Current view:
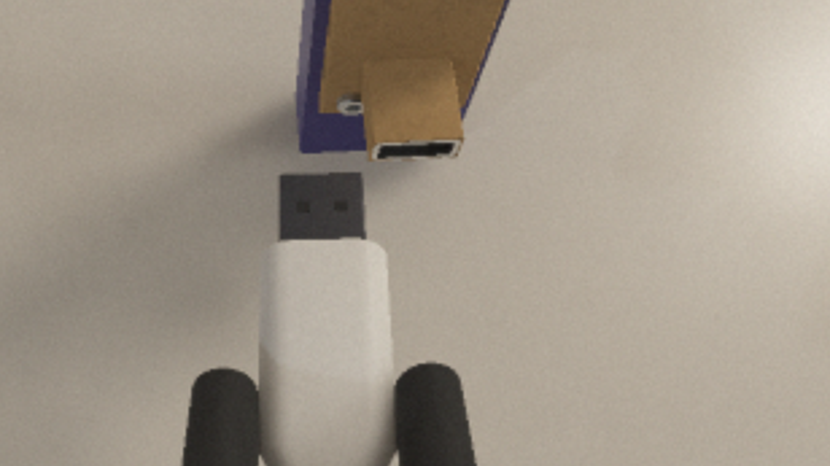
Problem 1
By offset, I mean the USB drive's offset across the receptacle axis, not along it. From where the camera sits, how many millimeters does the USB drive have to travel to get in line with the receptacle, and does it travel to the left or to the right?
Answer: 15.0 mm, to the right
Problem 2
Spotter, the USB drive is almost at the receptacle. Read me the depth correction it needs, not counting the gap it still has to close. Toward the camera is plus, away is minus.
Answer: -17.4 mm
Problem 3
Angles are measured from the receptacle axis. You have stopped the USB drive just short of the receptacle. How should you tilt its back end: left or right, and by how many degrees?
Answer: Right, 3°
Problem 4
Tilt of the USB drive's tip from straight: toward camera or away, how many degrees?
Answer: Away, 10°
